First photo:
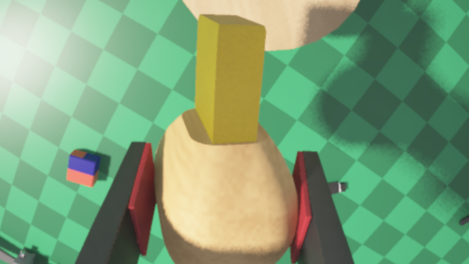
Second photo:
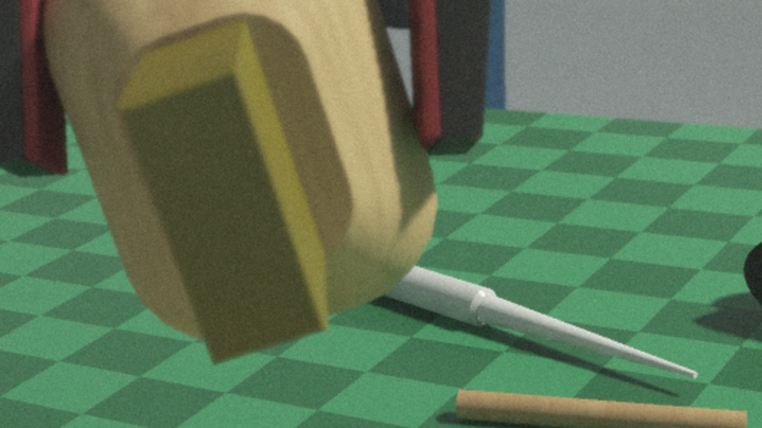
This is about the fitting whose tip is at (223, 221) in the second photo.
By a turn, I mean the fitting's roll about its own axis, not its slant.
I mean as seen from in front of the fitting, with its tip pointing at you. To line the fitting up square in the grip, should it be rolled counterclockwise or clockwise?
Clockwise
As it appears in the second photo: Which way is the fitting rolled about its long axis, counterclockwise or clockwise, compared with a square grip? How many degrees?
16° counterclockwise
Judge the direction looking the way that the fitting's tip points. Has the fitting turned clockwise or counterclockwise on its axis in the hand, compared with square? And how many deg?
16° clockwise
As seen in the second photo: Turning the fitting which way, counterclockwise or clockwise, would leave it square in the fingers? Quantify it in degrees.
16° clockwise
